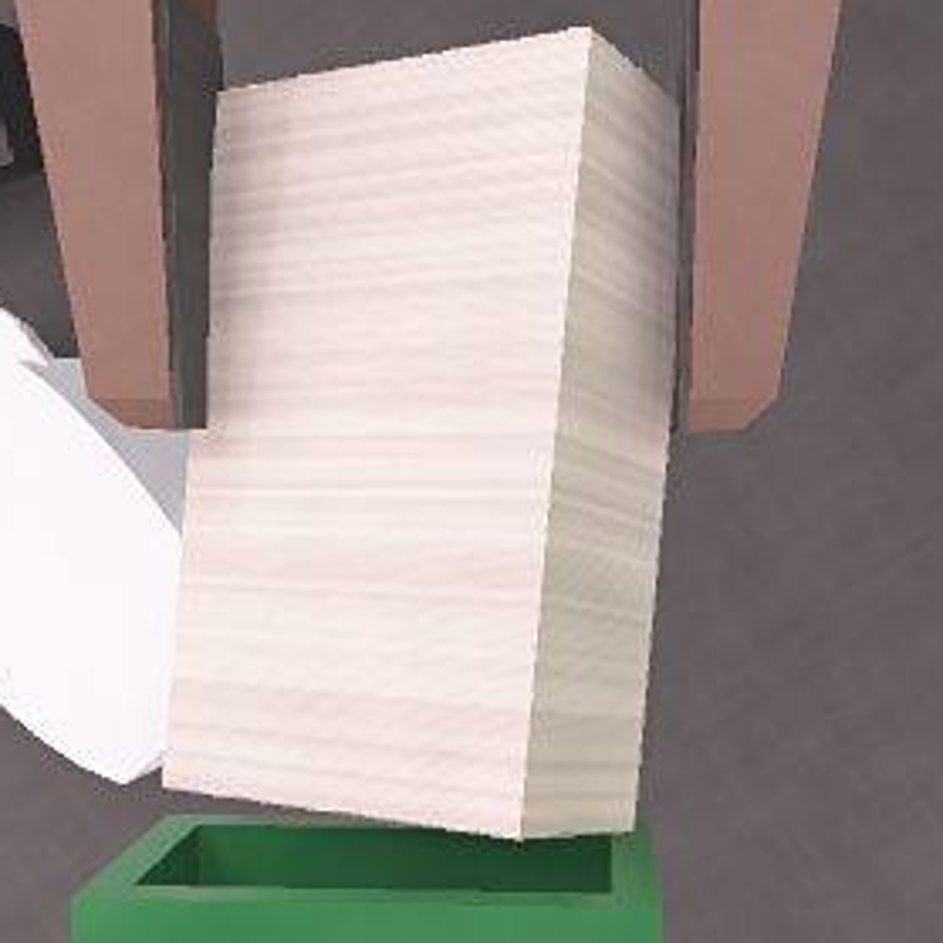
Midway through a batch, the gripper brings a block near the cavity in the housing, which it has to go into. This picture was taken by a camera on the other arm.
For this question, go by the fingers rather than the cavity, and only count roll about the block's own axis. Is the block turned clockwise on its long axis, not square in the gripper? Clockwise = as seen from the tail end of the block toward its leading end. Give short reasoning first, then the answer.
Across its leading end, its midline runs from [234, 787] to [580, 835]
Square in the fingers, that would run from [185, 790] to [606, 829]
So it's rolled about 29° clockwise
So: yes
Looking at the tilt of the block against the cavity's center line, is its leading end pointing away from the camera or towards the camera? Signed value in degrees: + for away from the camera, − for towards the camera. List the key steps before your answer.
If it were straight, the block would be seen about 77° from end-on
It's seen about 85° from end-on
Its tail end leans 85 - 77 = 8° away from the camera, so its leading end points towards the camera
So: -8
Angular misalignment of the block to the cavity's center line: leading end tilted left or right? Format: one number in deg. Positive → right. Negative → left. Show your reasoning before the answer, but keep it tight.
Leading end at [394, 809]
30 mm back along its center line: [431, 377]
If it were straight, that would be at [389, 367]
The difference has a component of 43.4 px right
At about 14.84 px/mm, that's 43.4 / 14.84 = 2.9 mm
Its tail end leans asin(2.9 / 30) = 6° that way, so its leading end points left
So: -6
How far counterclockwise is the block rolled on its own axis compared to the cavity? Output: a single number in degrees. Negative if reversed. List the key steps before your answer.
Across its leading end, its midline runs from [234, 787] to [580, 835]
Matched to the cavity, that would run from [185, 790] to [606, 829]
So it's rolled about 29° clockwise
So: -29
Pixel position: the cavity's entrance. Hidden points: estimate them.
[388, 856]
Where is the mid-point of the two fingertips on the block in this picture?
[439, 430]
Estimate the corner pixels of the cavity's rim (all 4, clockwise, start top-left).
[132, 885], [197, 824], [610, 830], [613, 893]
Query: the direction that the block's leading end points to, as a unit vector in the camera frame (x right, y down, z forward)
[-0.09, 1.00, 0.03]
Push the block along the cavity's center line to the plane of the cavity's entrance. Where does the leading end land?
[395, 847]
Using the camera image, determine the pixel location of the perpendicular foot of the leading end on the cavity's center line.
[387, 817]
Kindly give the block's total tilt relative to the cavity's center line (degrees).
10°
